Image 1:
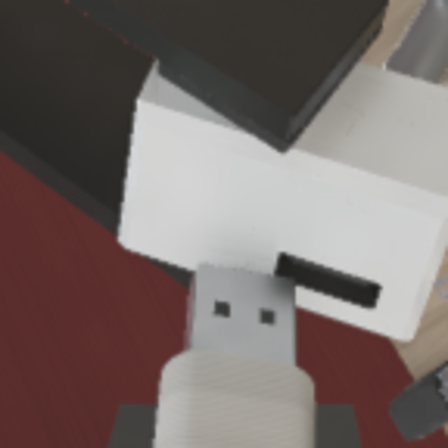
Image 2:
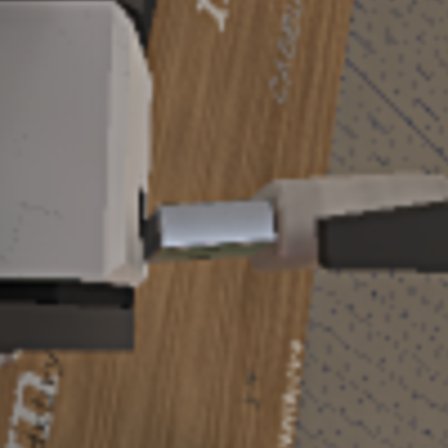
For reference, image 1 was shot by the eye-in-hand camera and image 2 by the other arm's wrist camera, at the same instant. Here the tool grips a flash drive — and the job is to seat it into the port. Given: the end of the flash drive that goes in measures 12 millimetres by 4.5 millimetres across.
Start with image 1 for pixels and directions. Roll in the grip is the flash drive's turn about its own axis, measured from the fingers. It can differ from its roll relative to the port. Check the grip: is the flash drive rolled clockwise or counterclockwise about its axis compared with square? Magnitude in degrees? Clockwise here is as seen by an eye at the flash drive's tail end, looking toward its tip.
14 deg clockwise
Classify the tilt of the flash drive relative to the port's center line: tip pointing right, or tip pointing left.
left
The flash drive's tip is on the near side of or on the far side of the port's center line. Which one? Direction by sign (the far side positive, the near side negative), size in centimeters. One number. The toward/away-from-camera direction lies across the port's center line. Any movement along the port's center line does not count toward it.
0.3
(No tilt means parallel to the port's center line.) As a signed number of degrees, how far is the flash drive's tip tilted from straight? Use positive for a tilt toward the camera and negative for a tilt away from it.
-5°
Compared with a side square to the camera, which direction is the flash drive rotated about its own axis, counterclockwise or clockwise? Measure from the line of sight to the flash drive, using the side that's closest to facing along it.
clockwise
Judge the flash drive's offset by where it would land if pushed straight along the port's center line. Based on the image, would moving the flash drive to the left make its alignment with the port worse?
Yes
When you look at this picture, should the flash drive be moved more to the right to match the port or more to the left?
right
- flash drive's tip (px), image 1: [242, 281]
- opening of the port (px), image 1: [327, 281]
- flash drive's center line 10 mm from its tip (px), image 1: [239, 362]
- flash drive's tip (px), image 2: [150, 235]
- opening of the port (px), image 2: [142, 215]
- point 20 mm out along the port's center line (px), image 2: [323, 216]
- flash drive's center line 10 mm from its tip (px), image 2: [244, 229]
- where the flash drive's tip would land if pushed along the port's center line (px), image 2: [135, 235]
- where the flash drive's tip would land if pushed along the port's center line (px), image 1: [245, 270]
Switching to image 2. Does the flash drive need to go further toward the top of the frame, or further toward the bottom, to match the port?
Further toward the top
